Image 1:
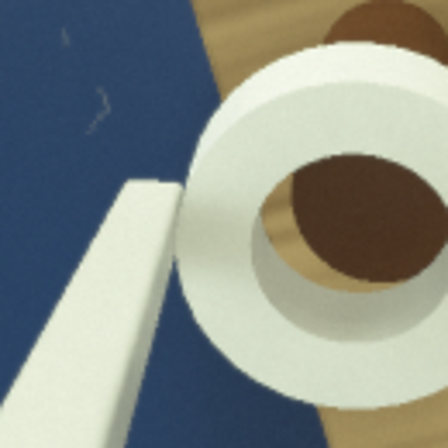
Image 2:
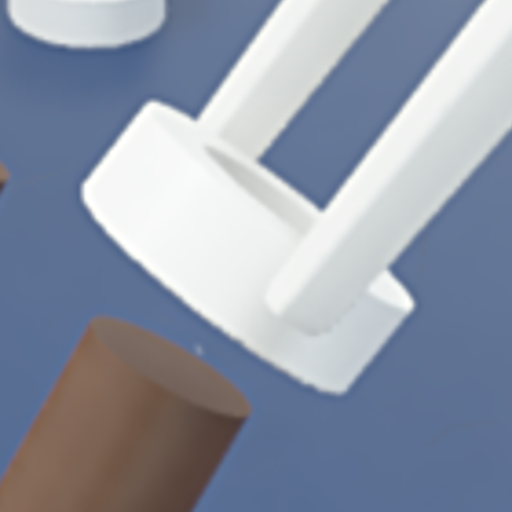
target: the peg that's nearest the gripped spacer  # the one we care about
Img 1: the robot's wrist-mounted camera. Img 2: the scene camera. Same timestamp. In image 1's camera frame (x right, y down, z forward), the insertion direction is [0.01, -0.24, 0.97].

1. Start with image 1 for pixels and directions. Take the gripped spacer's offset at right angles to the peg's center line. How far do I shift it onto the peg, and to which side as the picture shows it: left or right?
2 mm to the right
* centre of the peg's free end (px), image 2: (170,365)
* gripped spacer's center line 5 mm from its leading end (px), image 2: (247,244)
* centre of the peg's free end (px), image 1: (382,194)

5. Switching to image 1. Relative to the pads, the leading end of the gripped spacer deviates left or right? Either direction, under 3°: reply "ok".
ok
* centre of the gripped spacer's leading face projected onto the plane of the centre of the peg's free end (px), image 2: (165,370)
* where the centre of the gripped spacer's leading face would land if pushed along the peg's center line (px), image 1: (359,180)

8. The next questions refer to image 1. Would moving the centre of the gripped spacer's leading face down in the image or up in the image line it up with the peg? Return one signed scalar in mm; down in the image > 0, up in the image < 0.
1

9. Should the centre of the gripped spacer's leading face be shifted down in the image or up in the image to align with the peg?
down
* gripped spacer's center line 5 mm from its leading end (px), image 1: (356,227)
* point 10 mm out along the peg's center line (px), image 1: (381,223)
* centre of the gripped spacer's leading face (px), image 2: (211,289)
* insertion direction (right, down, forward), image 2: [-0.45, 0.87, 0.21]
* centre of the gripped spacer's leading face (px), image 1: (357,203)

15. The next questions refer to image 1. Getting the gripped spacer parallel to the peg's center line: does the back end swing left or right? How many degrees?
1° right

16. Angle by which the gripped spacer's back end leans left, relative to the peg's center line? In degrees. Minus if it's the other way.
1

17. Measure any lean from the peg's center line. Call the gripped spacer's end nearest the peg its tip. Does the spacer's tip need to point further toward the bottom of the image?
Yes

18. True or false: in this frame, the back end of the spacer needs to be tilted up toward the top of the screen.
True
